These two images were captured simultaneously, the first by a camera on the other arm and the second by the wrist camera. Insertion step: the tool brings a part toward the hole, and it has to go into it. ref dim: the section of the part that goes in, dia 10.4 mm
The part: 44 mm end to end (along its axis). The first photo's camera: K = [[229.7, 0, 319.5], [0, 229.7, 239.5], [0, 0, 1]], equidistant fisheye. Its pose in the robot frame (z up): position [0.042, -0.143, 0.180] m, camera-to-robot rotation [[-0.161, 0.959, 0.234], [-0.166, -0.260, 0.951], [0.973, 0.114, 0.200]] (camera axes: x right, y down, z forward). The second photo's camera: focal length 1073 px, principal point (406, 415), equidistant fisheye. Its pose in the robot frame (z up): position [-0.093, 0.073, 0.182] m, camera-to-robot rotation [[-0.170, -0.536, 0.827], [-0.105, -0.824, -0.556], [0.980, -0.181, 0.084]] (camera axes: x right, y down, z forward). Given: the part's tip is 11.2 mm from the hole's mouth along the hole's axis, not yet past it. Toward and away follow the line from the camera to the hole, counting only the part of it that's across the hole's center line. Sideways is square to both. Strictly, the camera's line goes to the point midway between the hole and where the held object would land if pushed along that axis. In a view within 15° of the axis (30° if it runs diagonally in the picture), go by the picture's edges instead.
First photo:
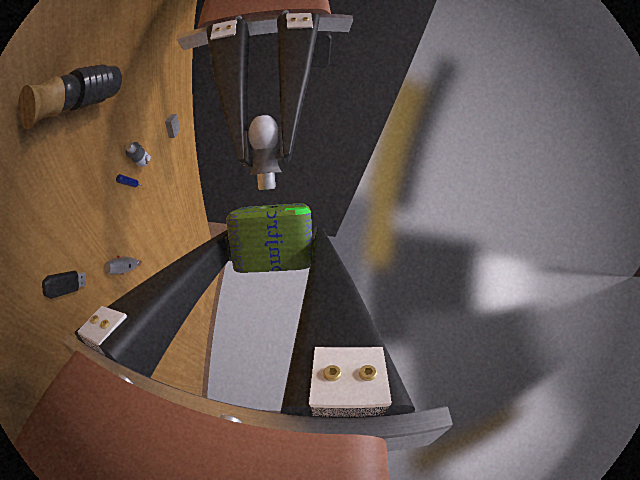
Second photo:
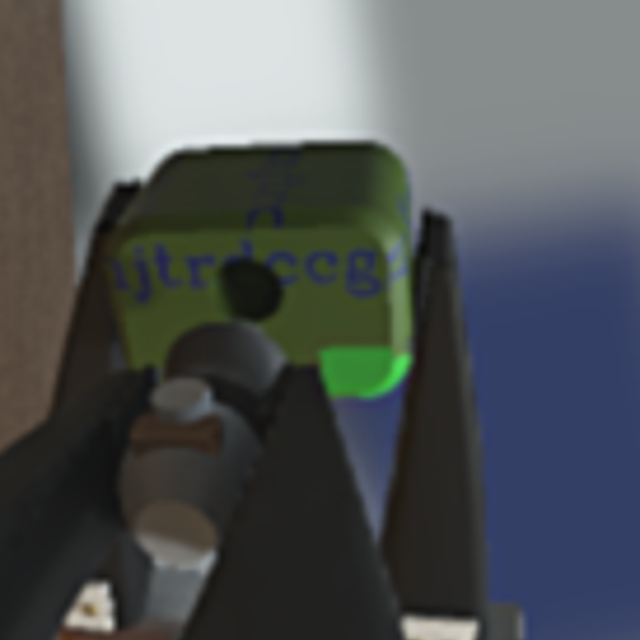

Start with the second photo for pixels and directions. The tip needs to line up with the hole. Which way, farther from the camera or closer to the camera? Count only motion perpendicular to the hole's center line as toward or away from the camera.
Closer
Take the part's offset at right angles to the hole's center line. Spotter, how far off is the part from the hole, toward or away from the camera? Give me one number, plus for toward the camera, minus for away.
-3.2 mm
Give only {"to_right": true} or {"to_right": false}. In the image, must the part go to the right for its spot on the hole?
{"to_right": false}
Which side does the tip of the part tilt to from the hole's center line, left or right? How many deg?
Right, 1 degree
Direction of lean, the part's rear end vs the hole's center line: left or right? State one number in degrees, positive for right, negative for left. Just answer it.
-1
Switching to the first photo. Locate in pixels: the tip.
(267, 189)
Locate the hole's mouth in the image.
(268, 207)
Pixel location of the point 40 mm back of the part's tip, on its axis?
(263, 123)
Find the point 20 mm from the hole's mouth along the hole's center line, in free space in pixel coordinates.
(266, 174)
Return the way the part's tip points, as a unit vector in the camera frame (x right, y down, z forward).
[0.05, 0.96, 0.26]
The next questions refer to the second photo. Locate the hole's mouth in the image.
(246, 291)
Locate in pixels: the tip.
(238, 346)
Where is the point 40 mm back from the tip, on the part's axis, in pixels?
(181, 514)
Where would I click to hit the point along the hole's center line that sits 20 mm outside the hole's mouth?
(225, 356)
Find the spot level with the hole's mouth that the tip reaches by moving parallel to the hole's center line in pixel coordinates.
(249, 310)
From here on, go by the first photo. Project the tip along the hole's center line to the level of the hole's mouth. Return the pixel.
(268, 207)
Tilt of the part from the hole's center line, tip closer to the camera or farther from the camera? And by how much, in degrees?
Closer, 1 degree
